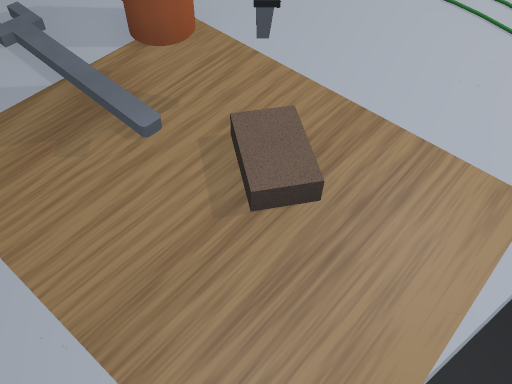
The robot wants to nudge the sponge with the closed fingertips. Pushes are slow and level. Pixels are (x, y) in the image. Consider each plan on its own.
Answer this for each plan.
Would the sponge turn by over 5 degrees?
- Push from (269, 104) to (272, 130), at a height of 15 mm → No
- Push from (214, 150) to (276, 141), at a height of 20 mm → Yes
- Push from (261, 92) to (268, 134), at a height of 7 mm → No
